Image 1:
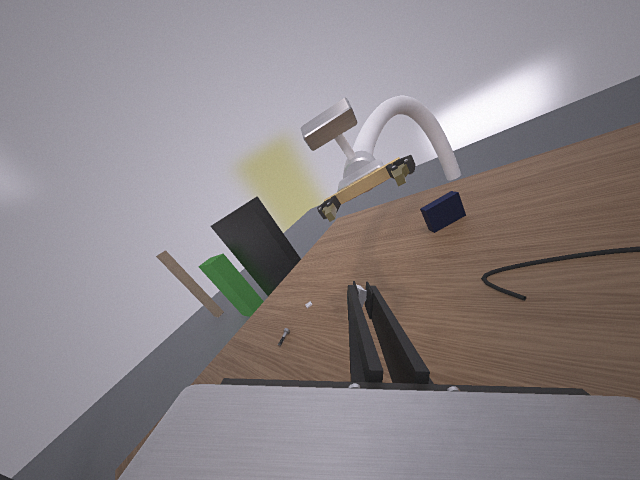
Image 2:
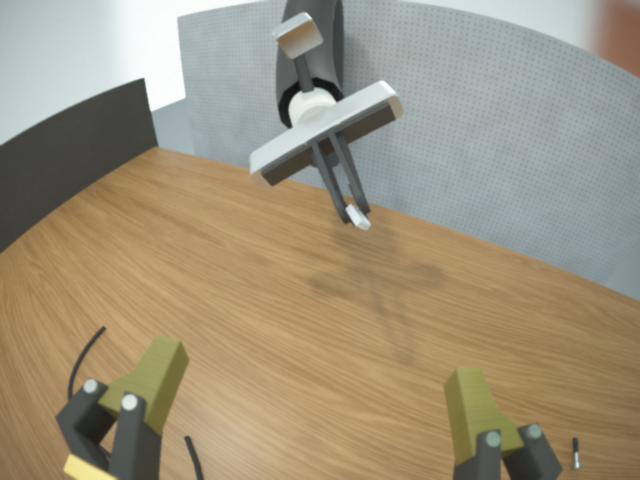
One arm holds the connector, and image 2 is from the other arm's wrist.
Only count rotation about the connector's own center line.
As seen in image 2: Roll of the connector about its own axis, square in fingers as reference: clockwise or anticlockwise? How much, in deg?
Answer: 17 degrees anticlockwise
